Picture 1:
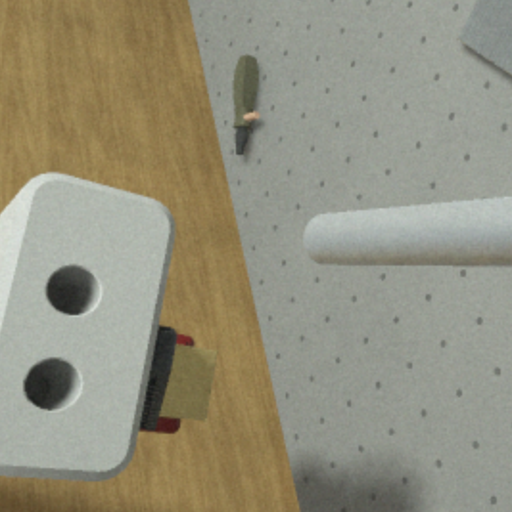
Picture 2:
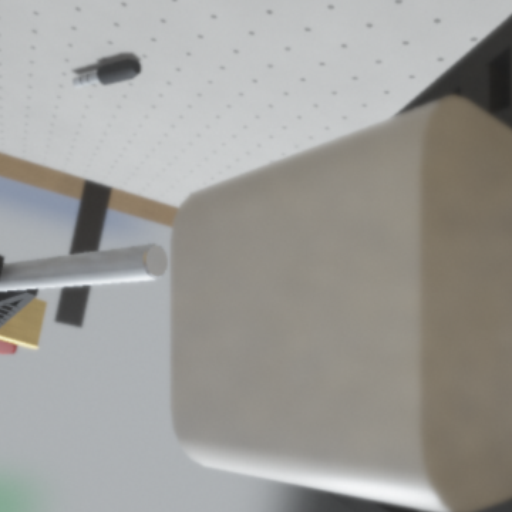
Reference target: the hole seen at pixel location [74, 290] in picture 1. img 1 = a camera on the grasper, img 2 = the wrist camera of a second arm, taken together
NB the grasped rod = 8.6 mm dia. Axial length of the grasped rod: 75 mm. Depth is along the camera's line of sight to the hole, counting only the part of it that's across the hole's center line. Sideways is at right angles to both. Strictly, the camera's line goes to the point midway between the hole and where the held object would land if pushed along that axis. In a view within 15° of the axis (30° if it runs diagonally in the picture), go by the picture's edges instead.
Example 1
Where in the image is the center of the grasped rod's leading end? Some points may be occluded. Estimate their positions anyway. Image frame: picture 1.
(324, 239)
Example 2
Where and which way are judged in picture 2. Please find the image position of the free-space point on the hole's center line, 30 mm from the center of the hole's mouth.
(225, 358)
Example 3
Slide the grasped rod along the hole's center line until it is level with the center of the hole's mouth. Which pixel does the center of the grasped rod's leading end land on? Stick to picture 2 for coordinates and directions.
(377, 206)
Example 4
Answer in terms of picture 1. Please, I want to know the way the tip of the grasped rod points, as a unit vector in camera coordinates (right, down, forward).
[-0.64, 0.00, 0.77]
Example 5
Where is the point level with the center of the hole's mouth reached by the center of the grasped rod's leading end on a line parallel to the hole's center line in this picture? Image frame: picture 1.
(191, 287)
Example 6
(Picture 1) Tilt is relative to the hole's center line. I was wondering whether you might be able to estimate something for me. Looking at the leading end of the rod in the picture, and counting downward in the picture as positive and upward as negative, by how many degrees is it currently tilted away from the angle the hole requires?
-9°
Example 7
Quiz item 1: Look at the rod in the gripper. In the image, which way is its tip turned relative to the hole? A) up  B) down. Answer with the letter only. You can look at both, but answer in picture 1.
A
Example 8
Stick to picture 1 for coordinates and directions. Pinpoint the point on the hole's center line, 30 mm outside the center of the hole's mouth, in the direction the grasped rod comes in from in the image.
(116, 268)
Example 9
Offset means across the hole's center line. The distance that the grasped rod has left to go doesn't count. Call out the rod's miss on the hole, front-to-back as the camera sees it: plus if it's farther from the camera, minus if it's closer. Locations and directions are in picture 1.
+23 mm
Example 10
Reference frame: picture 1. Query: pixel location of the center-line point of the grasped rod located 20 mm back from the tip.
(393, 236)
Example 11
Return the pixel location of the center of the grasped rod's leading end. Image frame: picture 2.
(157, 261)
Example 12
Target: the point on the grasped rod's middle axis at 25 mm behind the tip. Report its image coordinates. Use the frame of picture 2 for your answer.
(92, 267)
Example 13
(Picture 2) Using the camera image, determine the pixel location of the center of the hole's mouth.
(356, 354)
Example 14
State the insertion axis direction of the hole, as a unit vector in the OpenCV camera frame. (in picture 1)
[-0.62, 0.16, 0.77]
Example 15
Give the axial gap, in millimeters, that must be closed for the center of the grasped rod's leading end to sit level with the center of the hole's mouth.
61 mm
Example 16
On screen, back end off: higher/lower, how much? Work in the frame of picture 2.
Higher, 4°
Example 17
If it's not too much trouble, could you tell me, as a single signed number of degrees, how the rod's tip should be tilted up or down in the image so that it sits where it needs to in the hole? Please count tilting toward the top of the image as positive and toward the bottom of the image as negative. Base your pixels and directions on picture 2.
+4°
